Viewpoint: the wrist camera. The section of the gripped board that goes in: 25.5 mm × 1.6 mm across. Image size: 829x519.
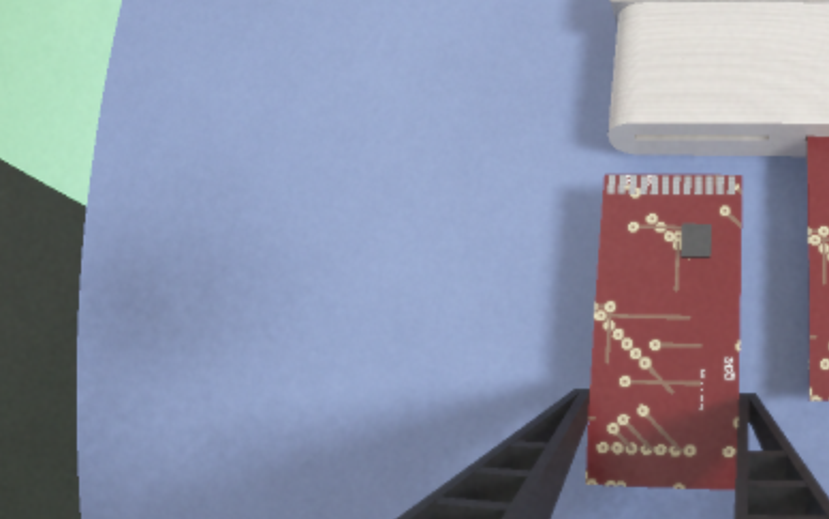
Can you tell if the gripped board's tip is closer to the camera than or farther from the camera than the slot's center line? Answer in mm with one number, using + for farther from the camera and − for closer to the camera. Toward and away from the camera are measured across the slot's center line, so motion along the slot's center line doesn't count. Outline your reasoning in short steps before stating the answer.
Leading end at (673, 175), slot at (701, 137)
Gap along the axis ≈ 9.9 mm
Pushed straight in, it lands at (675, 127)
Its miss has a component of 8.8 px closer to the camera
Scale that way ≈ 2.26 px/mm
Offset = 8.8 / 2.26 = 3.9 mm
So: -3.9

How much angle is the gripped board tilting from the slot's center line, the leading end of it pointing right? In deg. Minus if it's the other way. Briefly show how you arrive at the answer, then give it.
Leading end at (673, 175)
50 mm back along its center line: (661, 451)
If it were straight, that would be at (661, 451)
The difference has a component of 0.0 px left
At about 5.91 px/mm, that's 0.0 / 5.91 = 0.0 mm
Its back end leans asin(0.0 / 50) = 0° that way
So: 0

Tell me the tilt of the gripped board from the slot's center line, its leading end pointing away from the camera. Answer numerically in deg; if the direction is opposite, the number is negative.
0

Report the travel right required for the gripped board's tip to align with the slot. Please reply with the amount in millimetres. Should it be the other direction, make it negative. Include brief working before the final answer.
Leading end at (673, 175), slot at (701, 137)
Gap along the axis ≈ 9.9 mm
Pushed straight in, it lands at (675, 127)
Its miss has a component of 26.7 px left
Scale that way ≈ 5.23 px/mm
Offset = 26.7 / 5.23 = 5.1 mm
So: 5.1

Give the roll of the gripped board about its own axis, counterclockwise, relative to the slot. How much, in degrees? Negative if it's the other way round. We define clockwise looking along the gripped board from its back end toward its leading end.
0

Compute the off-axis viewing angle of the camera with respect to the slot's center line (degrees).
65°

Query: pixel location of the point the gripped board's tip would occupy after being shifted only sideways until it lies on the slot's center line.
(700, 184)

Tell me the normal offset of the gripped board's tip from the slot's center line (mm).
6.4 mm
